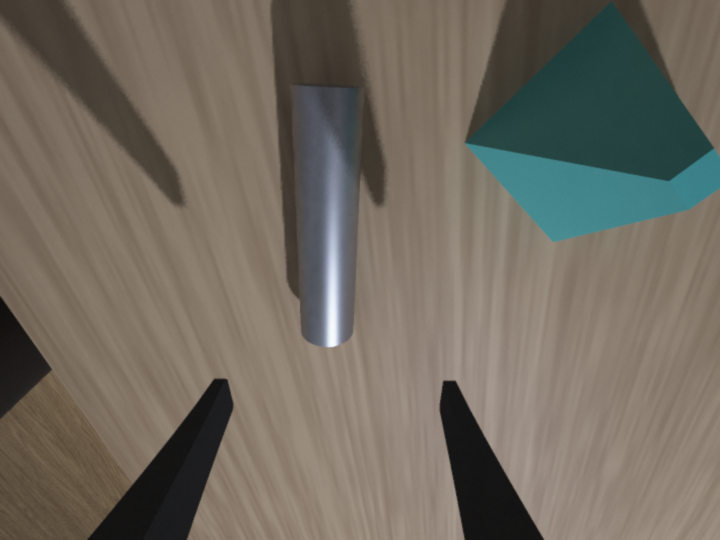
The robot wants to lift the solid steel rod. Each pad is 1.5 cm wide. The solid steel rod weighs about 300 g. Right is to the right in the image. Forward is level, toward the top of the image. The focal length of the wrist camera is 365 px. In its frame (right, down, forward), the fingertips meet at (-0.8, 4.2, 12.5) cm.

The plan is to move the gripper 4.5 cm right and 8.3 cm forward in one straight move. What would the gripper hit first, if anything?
The pyramid
